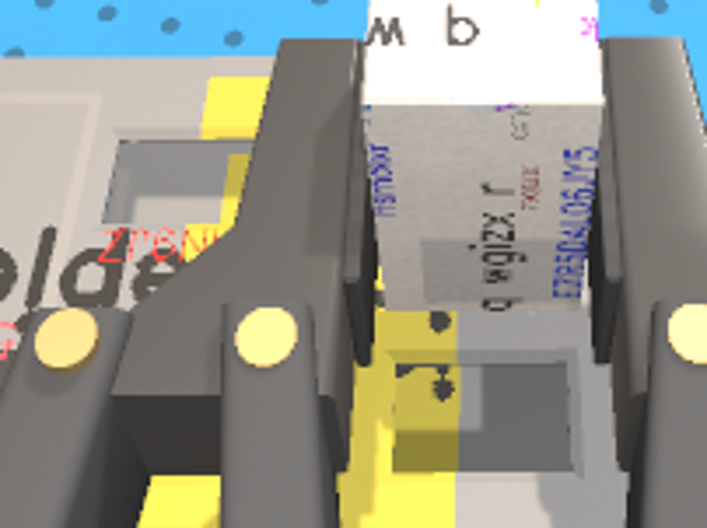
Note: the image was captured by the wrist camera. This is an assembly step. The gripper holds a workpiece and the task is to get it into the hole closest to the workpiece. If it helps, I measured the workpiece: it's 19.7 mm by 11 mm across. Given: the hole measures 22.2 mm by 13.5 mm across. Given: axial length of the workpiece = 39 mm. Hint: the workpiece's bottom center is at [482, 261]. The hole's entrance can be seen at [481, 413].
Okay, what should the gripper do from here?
It's lined up and straight, so slide it straight in.

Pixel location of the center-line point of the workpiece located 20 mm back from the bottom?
[482, 162]

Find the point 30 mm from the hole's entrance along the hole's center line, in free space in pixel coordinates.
[481, 309]

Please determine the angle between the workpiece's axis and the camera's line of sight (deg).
26

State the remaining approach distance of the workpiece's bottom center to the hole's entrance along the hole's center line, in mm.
42 mm

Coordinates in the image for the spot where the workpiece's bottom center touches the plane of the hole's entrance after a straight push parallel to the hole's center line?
[482, 415]

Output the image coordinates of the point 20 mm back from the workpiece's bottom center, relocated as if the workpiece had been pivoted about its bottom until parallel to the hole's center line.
[482, 162]

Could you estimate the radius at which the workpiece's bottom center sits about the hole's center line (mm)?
0
